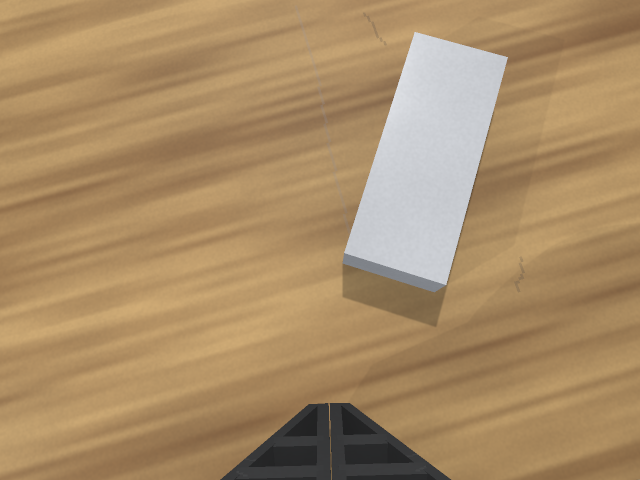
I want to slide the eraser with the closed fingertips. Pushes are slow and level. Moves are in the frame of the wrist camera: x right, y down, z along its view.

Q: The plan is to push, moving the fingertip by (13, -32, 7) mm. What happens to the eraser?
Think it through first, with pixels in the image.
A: The push goes from (329, 418) to (389, 255).
In the image, it goes mostly up.
The center of mass is at (424, 161).
The push's line passes through the center of mass.
Pushing up, through the center of mass, slides it with almost no turn.
Answer: It slides along with almost no turn.
